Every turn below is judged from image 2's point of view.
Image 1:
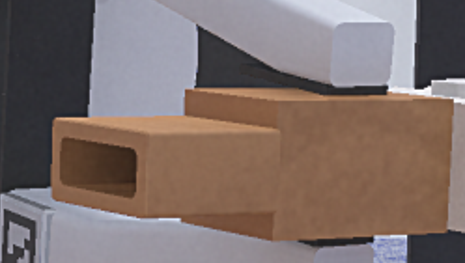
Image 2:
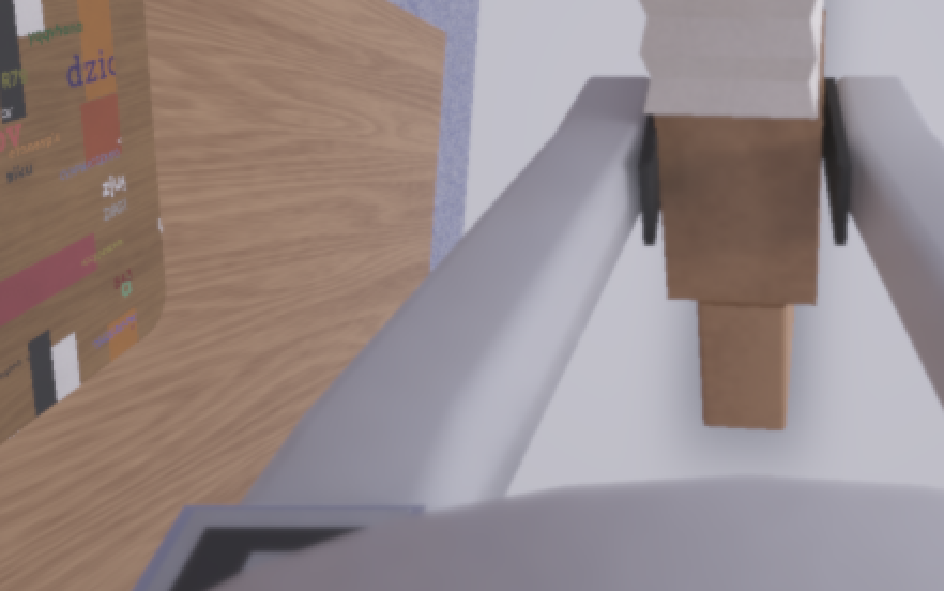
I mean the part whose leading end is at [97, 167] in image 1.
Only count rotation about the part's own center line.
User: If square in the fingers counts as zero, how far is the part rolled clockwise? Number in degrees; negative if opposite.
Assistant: 5.2
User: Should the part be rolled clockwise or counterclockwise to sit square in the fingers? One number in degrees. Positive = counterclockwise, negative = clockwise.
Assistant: 5.2
